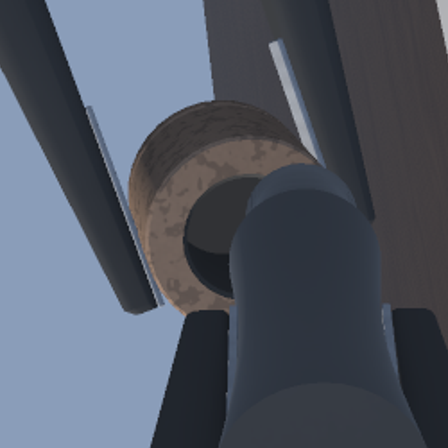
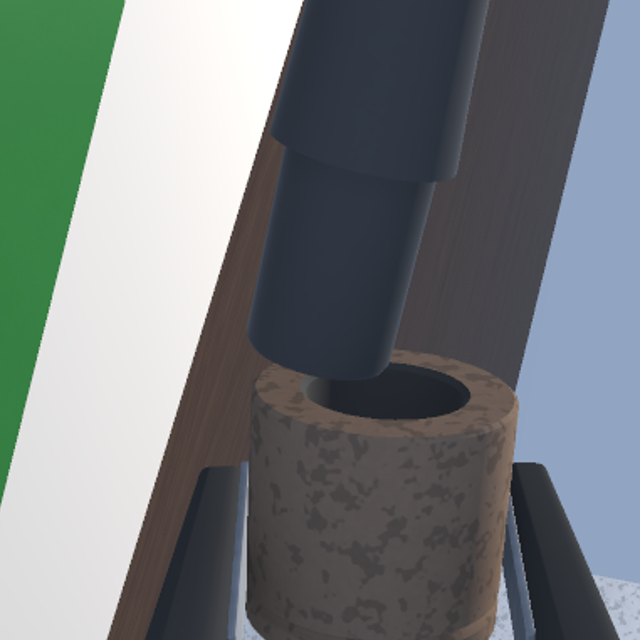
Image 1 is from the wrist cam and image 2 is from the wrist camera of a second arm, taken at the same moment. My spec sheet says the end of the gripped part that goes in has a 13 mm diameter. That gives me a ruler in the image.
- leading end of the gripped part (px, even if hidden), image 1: [301, 216]
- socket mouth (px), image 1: [248, 237]
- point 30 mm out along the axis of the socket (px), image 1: [296, 317]
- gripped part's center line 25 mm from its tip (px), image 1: [306, 282]
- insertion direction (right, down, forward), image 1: [-0.19, -0.35, 0.92]
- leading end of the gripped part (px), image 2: [317, 350]
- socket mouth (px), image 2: [385, 389]
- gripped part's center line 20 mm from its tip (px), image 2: [368, 131]
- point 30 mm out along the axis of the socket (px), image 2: [408, 49]
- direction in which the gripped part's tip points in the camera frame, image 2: [-0.22, 0.88, 0.43]
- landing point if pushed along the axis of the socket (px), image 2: [315, 391]
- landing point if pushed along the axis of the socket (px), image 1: [295, 208]
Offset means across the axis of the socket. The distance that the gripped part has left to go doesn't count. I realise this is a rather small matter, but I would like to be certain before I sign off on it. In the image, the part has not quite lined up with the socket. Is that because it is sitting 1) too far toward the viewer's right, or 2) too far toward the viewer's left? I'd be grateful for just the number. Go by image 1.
1
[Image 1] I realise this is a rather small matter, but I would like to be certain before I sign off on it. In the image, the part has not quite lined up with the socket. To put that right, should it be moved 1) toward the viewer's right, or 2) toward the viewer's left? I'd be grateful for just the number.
2
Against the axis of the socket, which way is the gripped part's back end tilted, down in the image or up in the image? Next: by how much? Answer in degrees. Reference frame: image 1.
0°
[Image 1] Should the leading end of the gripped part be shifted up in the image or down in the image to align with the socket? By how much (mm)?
3 mm down
